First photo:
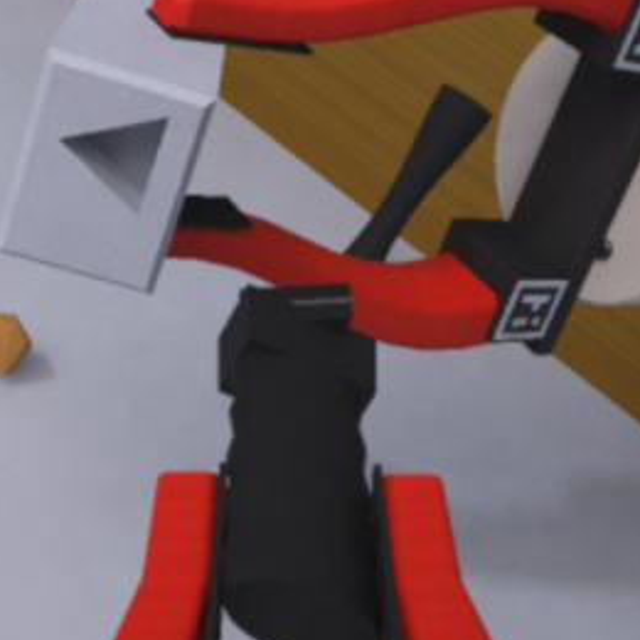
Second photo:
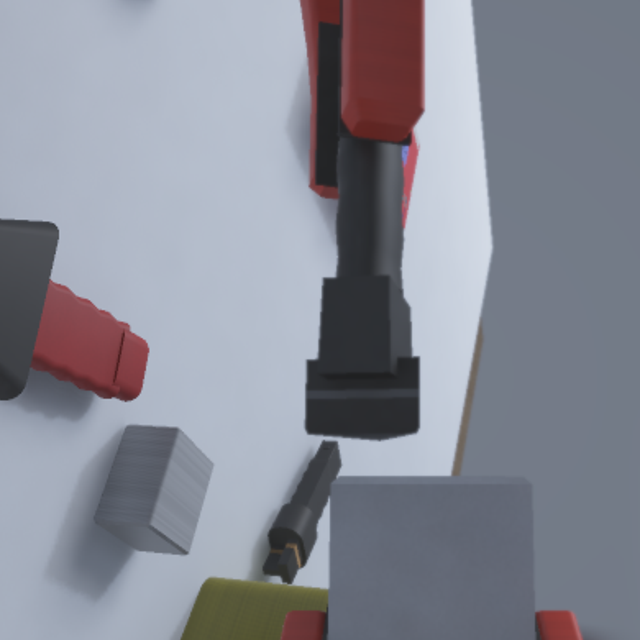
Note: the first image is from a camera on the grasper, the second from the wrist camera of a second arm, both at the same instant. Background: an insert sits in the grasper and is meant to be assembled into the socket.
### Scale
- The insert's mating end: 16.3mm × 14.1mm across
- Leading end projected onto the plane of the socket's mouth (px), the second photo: (368, 471)
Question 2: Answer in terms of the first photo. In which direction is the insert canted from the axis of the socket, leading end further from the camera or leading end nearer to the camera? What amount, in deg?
0 degrees
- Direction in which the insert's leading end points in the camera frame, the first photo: [-0.01, -0.36, 0.93]
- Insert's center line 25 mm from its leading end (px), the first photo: (298, 408)
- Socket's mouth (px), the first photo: (122, 157)
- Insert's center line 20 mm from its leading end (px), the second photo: (369, 301)
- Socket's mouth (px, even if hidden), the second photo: (453, 477)
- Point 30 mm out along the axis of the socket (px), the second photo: (453, 316)
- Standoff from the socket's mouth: 4.9 mm
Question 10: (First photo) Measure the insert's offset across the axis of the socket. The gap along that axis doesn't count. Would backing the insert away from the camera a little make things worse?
Yes
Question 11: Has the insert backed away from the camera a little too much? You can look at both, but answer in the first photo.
Yes
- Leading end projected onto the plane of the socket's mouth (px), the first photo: (295, 295)
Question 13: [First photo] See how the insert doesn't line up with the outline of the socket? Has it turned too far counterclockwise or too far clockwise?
clockwise
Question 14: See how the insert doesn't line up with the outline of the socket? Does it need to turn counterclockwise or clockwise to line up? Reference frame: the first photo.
counterclockwise
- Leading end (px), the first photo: (296, 311)
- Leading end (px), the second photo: (368, 436)
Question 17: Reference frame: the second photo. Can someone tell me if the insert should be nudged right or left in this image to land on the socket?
It should be nudged right.
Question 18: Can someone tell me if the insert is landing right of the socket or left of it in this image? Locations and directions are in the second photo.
It's landing left of it.
